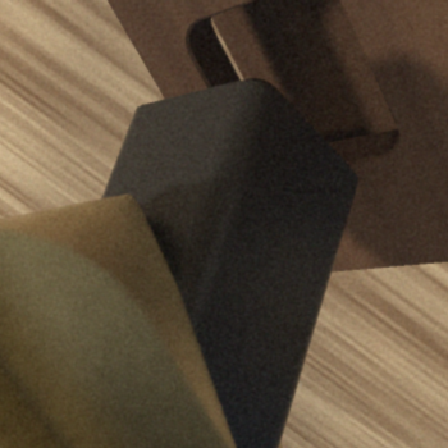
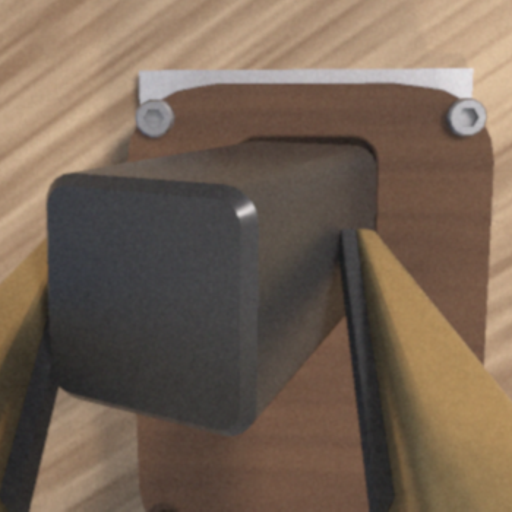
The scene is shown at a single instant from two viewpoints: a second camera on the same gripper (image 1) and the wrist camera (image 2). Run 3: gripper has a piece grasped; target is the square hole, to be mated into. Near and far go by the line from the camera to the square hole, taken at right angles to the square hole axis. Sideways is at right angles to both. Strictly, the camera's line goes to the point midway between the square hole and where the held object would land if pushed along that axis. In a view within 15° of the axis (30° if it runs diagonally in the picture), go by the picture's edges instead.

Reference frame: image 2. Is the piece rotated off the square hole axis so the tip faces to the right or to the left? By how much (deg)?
Right, 21.3 deg
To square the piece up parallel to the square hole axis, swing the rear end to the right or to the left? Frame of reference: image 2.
Right
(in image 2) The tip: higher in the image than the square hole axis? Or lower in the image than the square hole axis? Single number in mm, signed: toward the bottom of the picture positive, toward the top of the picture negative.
-1.1
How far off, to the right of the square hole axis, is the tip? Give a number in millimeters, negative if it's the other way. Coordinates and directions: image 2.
-0.5
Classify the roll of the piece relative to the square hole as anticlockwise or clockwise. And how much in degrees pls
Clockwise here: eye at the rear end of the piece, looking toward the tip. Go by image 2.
Clockwise, 0.4 deg
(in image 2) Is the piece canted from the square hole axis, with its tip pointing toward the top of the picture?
No
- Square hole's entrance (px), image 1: (289, 89)
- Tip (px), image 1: (248, 140)
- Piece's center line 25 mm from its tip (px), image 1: (191, 307)
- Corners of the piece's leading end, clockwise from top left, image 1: (139, 105), (264, 74), (359, 175), (236, 191)
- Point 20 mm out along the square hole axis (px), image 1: (221, 175)
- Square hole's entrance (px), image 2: (304, 207)
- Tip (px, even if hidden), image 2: (303, 215)
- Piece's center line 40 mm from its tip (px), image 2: (182, 280)
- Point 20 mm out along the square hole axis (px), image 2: (309, 235)
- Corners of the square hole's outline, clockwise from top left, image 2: (233, 137), (377, 137), (374, 276), (234, 275)
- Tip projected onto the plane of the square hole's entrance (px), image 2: (301, 201)
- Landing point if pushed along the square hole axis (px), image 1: (285, 94)
